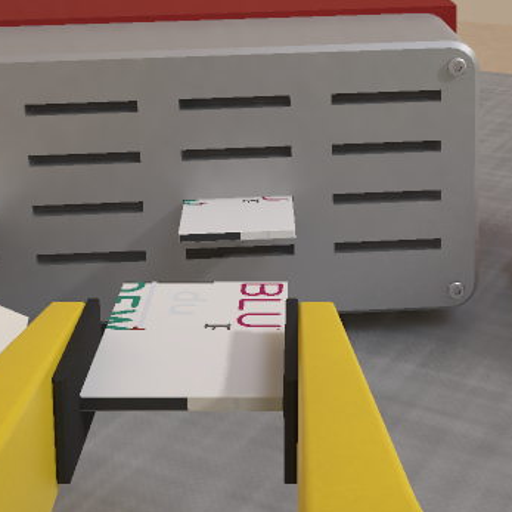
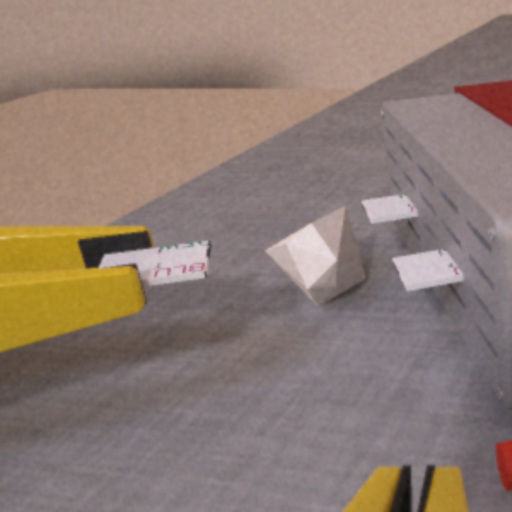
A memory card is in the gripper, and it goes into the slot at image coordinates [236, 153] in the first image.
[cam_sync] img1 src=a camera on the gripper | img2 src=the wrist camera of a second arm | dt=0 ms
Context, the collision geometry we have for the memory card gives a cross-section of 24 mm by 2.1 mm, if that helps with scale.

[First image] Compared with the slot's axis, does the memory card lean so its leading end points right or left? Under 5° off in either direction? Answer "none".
none

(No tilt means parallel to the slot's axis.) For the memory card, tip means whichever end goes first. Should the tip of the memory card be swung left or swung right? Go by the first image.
It should be swung left.

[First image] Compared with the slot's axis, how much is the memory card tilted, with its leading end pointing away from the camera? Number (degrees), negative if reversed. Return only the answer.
0.2

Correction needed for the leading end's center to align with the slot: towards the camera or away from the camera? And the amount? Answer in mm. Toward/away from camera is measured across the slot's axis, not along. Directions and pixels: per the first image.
3.8 mm away
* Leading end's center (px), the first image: [206, 287]
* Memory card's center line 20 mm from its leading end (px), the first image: [192, 353]
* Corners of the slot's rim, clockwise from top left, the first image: [180, 150], [291, 145], [291, 157], [181, 161]
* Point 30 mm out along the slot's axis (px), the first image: [234, 200]
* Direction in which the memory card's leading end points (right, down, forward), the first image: [0.00, -0.18, 0.98]
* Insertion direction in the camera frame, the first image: [-0.04, -0.19, 0.98]
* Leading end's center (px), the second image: [208, 258]
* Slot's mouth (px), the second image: [451, 233]
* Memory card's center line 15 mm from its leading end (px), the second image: [157, 265]
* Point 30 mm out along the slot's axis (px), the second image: [363, 248]
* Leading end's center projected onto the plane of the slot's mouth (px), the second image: [447, 219]
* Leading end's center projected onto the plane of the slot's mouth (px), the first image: [221, 136]

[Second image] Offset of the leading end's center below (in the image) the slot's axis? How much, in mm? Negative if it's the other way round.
-5.0

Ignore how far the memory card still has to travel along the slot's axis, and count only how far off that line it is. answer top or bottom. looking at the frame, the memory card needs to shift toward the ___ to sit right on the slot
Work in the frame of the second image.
bottom
